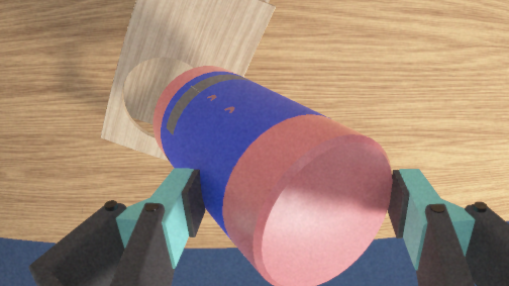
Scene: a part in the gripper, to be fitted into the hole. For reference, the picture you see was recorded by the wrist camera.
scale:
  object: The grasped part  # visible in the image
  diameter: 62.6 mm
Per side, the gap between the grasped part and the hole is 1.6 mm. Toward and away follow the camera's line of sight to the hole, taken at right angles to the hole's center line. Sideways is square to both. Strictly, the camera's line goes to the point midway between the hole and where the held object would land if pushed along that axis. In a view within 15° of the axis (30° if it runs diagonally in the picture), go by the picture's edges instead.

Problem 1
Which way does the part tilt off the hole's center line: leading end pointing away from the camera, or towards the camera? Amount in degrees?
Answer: 18° away
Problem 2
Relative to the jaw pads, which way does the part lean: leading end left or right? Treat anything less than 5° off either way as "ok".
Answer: Left
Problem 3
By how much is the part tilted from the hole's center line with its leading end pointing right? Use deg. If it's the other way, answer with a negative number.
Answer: -23
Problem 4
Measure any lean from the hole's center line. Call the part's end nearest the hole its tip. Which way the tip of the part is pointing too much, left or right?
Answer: It points too much to the left.
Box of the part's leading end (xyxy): [155, 68, 247, 163]
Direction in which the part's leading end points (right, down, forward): [-0.59, -0.32, 0.75]
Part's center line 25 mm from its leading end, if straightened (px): [199, 141]
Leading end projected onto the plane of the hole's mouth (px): [210, 85]
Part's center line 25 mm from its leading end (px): [221, 132]
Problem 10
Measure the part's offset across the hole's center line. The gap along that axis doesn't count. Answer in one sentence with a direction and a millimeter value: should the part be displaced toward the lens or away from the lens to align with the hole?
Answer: It should be displaced 22 mm away from the lens.
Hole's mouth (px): [165, 101]
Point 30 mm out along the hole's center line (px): [157, 122]
